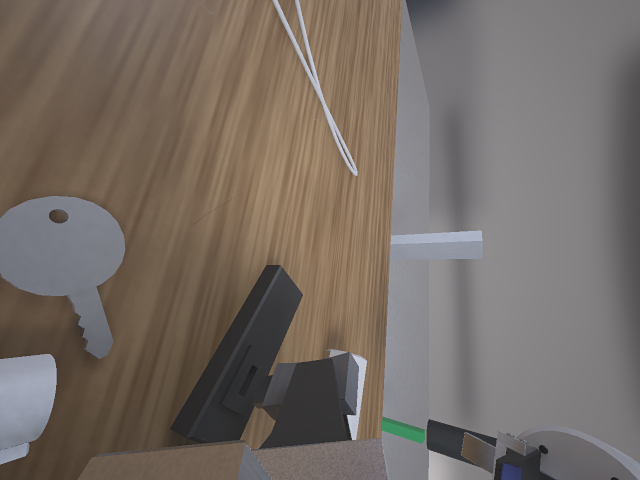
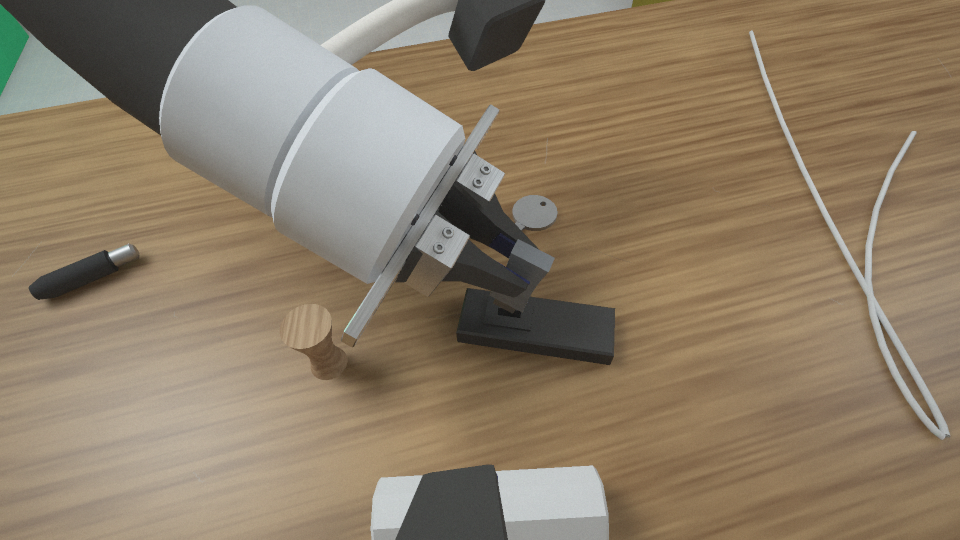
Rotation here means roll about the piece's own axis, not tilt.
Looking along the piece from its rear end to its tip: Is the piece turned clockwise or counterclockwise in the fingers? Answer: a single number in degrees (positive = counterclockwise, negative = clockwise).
0
